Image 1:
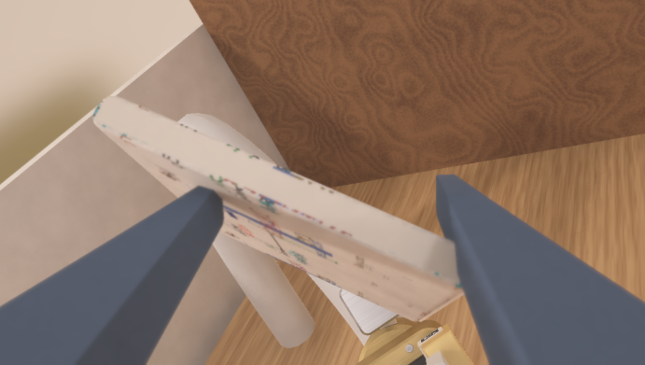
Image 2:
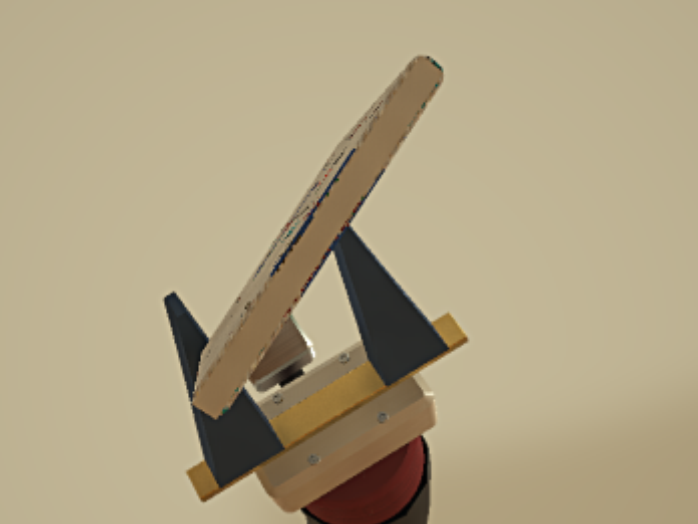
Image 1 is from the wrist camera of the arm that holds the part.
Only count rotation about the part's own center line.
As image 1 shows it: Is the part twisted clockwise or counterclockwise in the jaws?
Clockwise
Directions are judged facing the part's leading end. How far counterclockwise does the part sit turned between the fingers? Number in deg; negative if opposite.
26
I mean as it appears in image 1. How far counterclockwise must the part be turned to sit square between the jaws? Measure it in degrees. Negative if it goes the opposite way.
26
